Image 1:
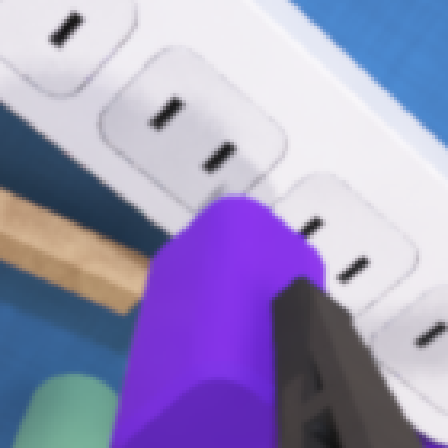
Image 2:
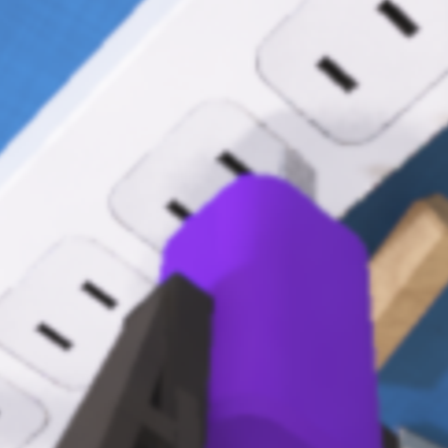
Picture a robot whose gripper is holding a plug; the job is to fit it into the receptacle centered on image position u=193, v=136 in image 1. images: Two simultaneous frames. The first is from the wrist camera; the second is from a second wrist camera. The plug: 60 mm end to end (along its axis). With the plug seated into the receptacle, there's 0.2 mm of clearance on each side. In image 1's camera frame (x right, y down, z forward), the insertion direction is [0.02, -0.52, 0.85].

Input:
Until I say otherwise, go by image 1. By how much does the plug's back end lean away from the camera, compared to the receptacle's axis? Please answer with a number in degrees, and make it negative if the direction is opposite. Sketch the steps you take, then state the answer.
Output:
Leading end at [242, 216]
50 mm back along its center line: [225, 405]
If it were straight, that would be at [238, 409]
The difference has a component of 2.8 px nearer to the camera
At about 5.83 px/mm, that's 2.8 / 5.83 = 0.5 mm
Its back end leans asin(0.5 / 50) = 1° that way, so its leading end points further from the camera
Answer: -1

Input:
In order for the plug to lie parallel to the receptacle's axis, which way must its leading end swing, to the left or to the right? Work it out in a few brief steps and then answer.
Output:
Leading end at [242, 216]
50 mm back along its center line: [225, 405]
If it were straight, that would be at [238, 409]
The difference has a component of 14.1 px to the left
At about 7.56 px/mm, that's 14.1 / 7.56 = 1.9 mm
Its back end leans asin(1.9 / 50) = 2° that way, so its leading end points to the right
Answer: left

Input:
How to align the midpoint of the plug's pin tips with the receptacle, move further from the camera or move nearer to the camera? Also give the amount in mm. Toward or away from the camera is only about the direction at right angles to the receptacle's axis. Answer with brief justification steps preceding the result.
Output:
Image 1: leading end at [242, 216], receptacle at [193, 136]
Image 2: leading end at [268, 185], receptacle at [211, 192]
Let g be the gap along the axis, d the offset away from image 1's camera, and s the offset to the right in image 1
s ≈ 9.5 mm
In image 1 it looks 12.8 mm out along the axis: 0.44 g + 0.9 d - 0.05 s = 12.8
In image 2 it looks -1.8 mm out along the axis: 0.53 g - 0.04 d - 0.84 s = -1.8
Solving: g = 12.3 mm, d = 8.7 mm
Answer: 8.7 mm nearer

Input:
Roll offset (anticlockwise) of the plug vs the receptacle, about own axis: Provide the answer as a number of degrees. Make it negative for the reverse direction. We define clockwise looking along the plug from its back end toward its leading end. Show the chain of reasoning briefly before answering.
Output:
Across its leading end, its midline runs from [212, 191] to [271, 241]
Matched to the receptacle, that would run from [212, 191] to [271, 241]
So it's rolled about 0°
Answer: 0

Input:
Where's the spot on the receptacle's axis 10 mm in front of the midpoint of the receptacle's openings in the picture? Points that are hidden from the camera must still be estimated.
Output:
[190, 161]

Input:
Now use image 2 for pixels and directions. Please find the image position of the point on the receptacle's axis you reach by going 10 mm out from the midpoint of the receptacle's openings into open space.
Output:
[207, 226]

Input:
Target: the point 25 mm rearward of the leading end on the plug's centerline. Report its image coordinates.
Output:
[263, 291]

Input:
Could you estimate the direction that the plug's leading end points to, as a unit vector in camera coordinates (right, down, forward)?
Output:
[0.03, -0.58, 0.81]

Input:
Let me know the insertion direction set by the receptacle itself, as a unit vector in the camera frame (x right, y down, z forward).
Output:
[0.02, -0.55, 0.83]

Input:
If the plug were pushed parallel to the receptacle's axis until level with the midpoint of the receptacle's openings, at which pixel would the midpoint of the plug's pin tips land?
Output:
[269, 144]

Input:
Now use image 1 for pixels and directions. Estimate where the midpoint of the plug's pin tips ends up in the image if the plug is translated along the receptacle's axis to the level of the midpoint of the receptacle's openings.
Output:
[242, 182]

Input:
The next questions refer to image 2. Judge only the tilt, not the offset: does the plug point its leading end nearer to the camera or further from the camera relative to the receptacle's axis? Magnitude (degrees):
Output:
2 deg nearer

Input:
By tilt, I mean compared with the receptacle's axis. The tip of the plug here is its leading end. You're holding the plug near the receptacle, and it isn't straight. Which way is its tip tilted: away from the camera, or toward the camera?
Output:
toward
